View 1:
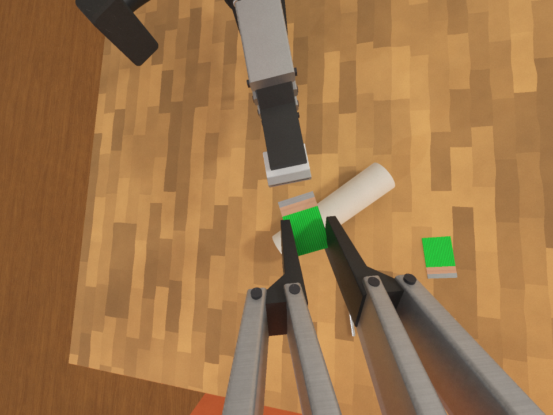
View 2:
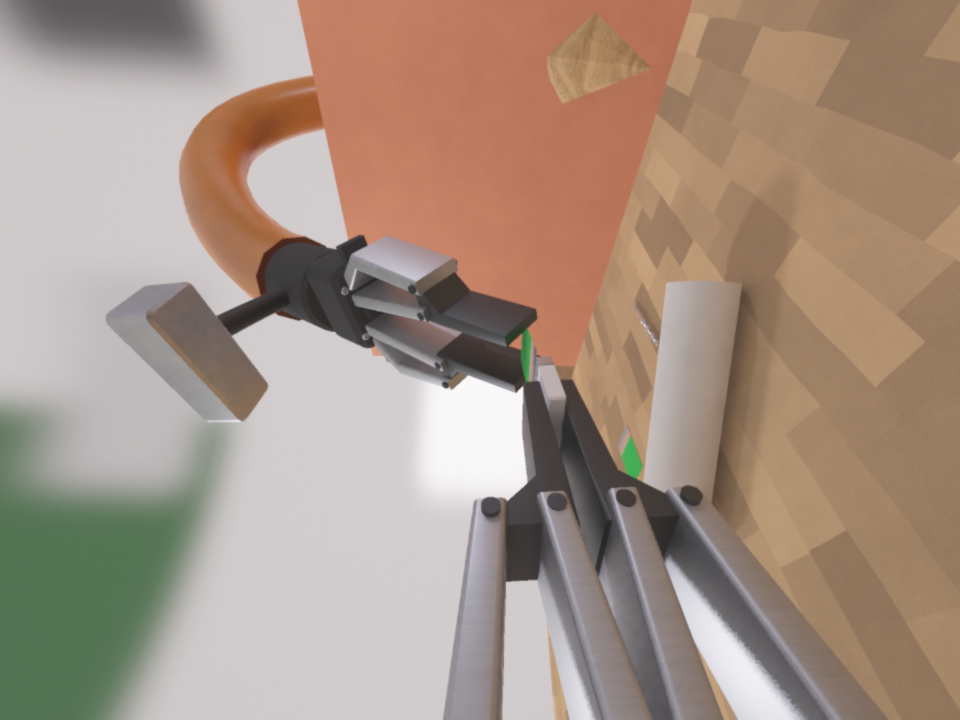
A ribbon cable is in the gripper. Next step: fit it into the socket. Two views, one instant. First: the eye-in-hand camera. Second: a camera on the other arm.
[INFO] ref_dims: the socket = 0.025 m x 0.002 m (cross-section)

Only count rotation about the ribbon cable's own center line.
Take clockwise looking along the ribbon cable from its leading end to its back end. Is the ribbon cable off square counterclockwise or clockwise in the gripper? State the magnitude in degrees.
Clockwise, 12°
